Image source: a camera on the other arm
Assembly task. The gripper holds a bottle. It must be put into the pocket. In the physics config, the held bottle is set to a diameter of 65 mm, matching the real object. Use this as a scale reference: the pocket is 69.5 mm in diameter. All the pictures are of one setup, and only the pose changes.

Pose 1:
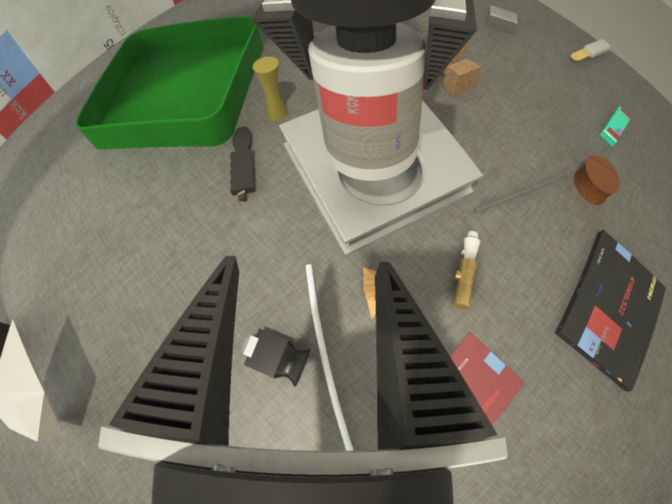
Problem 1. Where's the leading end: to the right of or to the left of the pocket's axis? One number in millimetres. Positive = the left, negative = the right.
8.1
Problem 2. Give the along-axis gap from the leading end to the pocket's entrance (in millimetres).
33.7

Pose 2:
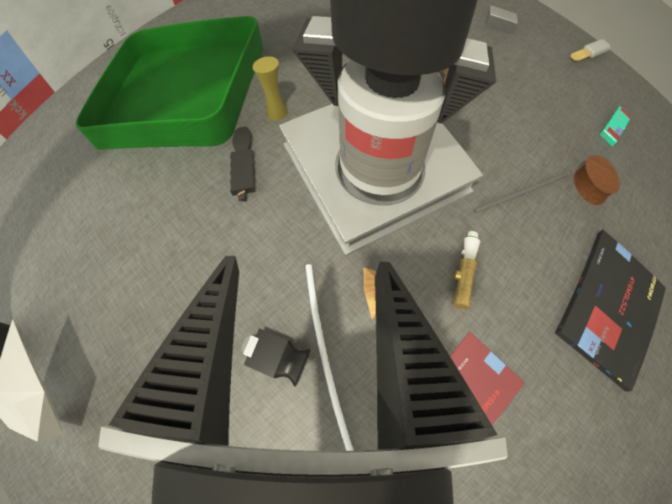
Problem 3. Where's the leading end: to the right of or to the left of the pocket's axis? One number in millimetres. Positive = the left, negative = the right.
0.0
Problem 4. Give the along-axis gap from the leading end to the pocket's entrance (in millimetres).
7.0

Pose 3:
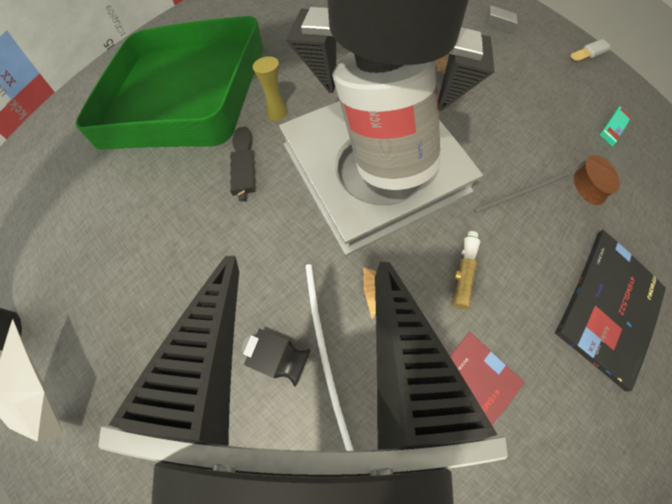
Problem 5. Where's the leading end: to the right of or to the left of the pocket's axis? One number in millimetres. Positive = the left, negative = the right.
-13.7
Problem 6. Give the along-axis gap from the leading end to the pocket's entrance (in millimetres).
11.6

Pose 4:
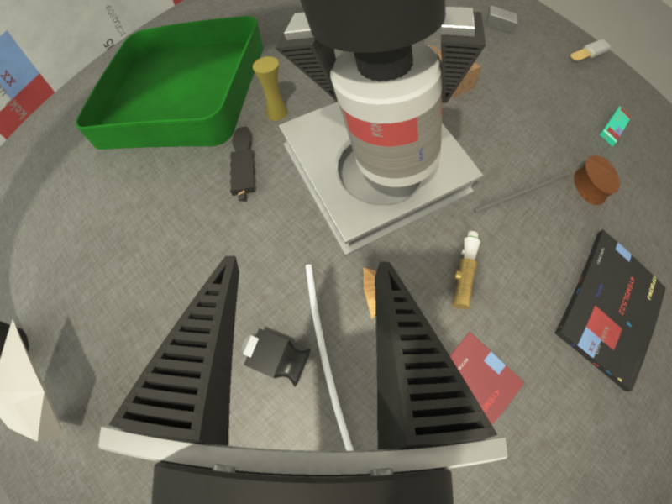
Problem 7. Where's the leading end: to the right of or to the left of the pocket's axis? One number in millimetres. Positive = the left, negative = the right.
-11.7
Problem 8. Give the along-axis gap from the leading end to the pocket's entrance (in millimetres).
19.6

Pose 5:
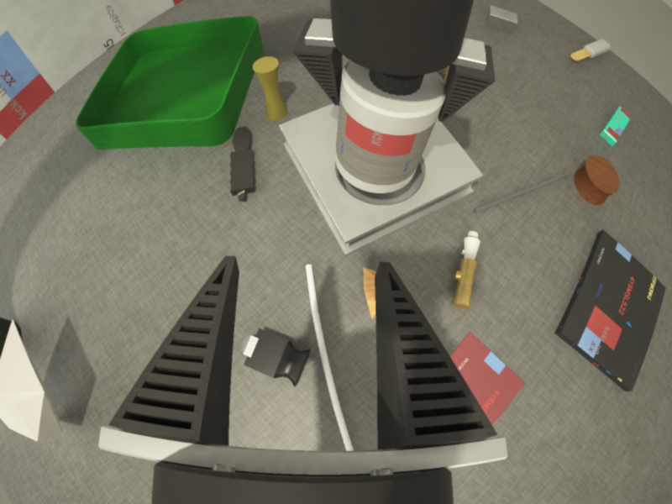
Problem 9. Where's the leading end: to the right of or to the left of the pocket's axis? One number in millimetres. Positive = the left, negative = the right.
4.4
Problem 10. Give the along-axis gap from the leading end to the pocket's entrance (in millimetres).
4.0

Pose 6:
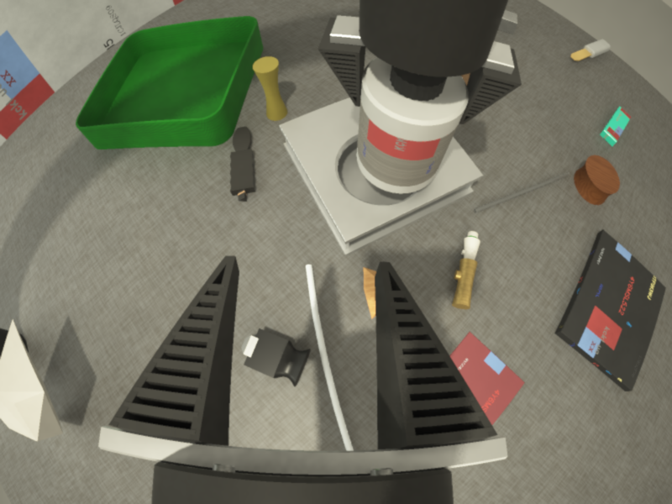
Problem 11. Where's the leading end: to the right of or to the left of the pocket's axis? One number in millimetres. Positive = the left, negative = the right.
-12.3
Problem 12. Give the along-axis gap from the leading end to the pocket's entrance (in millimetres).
7.9

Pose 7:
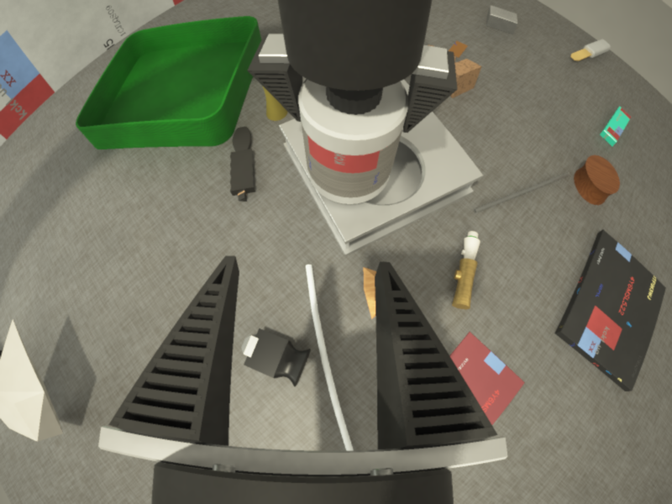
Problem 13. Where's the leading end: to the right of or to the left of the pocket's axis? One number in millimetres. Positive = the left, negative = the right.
24.8
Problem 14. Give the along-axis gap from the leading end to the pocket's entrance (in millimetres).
3.1

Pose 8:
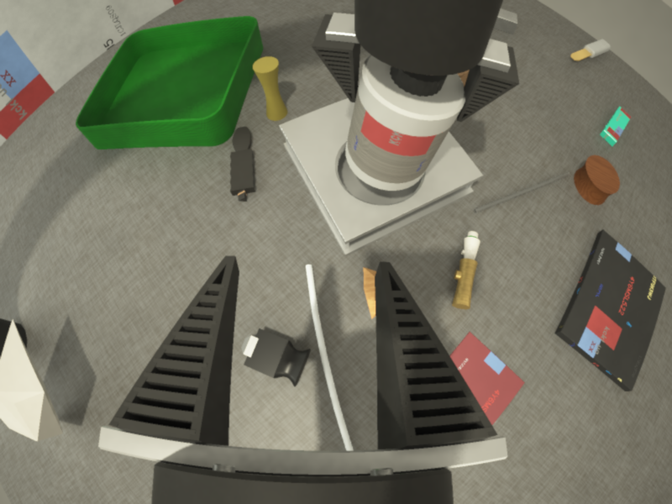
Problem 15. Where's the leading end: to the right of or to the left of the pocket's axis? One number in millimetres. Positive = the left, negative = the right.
-3.2
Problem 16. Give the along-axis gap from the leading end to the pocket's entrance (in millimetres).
9.3
